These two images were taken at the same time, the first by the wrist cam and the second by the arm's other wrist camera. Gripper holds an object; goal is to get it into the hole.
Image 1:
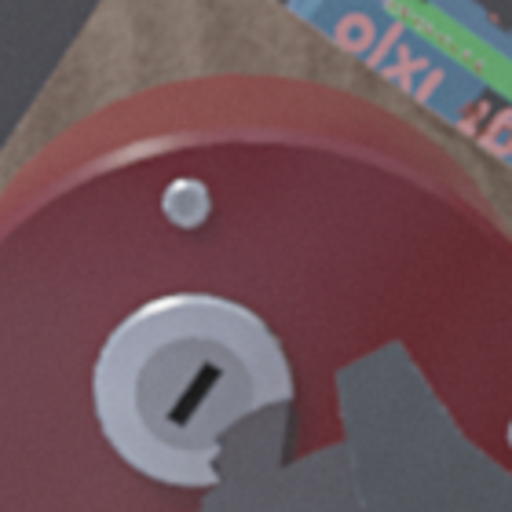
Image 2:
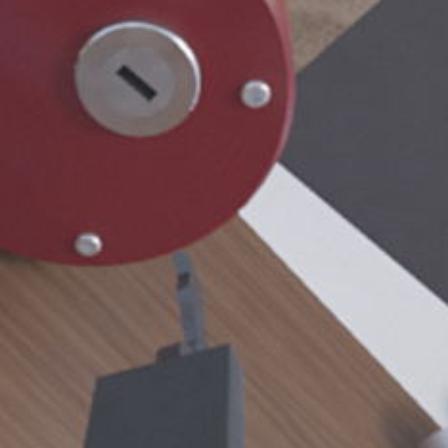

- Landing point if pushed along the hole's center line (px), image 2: (191, 123)
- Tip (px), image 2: (185, 261)

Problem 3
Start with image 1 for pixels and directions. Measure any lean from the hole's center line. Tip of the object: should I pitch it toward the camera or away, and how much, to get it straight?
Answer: Toward, 4.7°

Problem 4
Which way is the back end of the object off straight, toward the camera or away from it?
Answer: Toward the camera, by 4.7°.
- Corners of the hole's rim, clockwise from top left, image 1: (205, 359), (224, 371), (183, 429), (164, 417)
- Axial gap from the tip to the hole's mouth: 44 mm

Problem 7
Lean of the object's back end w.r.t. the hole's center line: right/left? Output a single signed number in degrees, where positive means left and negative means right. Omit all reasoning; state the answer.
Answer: 3.7
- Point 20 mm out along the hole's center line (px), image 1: (191, 450)
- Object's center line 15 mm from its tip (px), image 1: (249, 459)
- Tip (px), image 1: (258, 419)

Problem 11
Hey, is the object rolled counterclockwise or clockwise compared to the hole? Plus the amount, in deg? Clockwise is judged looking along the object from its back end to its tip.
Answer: 26.6° clockwise

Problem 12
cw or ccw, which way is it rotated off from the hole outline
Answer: cw
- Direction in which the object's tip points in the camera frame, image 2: [-0.09, -0.61, 0.79]
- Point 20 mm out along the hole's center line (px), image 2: (129, 137)
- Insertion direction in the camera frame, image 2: [0.01, -0.65, 0.76]
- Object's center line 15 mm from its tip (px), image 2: (191, 317)
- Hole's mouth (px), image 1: (194, 394)
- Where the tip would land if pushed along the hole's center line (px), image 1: (251, 300)

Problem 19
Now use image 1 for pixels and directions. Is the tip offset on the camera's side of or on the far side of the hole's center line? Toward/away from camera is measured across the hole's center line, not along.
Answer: Camera's side

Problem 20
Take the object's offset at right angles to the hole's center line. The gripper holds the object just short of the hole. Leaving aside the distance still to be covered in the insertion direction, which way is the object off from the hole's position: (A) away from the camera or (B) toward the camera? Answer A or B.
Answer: B
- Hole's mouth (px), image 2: (137, 83)

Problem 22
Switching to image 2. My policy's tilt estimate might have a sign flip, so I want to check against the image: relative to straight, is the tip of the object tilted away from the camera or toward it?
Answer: The tip is tilted away from the camera.

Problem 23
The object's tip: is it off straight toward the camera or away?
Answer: Away, by 3.5°.
